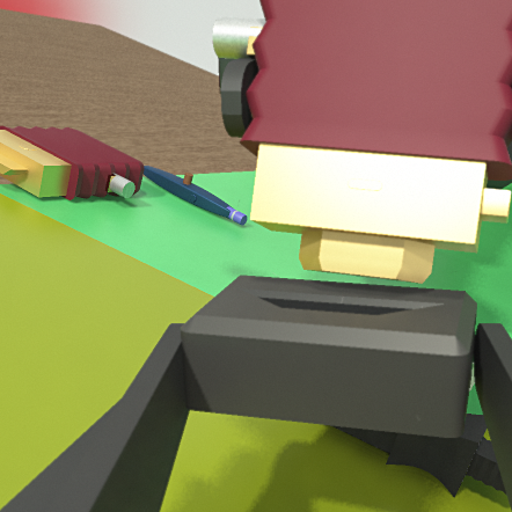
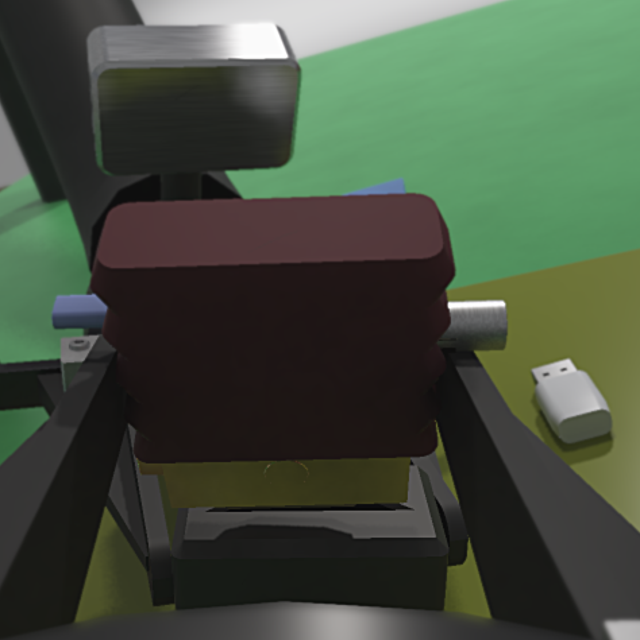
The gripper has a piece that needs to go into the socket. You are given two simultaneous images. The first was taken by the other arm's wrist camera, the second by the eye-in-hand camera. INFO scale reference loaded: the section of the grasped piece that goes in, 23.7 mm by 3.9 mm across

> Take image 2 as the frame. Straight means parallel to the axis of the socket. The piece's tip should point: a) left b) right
a
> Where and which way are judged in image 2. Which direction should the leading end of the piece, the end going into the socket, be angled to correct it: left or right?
left
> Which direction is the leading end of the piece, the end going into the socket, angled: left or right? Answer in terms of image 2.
right
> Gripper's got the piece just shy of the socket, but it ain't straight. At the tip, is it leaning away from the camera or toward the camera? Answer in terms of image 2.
Away
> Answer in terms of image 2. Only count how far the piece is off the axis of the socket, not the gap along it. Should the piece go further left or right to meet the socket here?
right
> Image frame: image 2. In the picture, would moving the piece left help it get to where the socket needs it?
No
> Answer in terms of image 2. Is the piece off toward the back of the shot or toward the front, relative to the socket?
Toward the front
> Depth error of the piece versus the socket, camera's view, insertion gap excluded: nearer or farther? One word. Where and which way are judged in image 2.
nearer
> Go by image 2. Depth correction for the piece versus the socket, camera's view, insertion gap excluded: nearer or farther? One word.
farther
